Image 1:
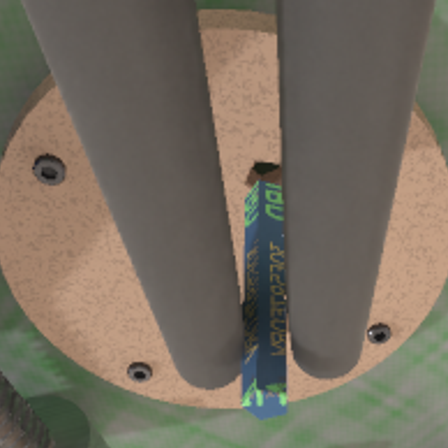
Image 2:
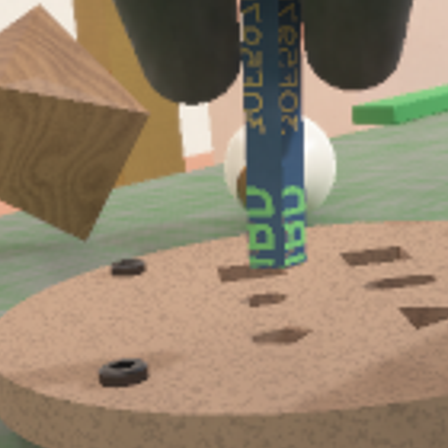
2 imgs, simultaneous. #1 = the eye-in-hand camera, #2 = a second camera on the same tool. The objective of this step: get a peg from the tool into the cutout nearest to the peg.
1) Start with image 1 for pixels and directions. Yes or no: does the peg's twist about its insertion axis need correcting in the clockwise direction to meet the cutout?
No
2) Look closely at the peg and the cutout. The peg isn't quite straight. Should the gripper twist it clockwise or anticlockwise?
anticlockwise
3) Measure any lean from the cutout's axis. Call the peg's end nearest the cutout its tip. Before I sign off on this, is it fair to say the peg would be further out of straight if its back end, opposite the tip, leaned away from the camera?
Yes
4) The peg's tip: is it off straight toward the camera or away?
Toward, by 2°.
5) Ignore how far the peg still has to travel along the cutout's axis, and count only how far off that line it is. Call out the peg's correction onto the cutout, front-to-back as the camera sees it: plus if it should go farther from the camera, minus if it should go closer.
+3 mm
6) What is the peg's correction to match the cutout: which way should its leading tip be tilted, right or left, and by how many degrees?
Left, 4 degrees
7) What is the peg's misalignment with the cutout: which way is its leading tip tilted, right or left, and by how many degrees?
Right, 4 degrees
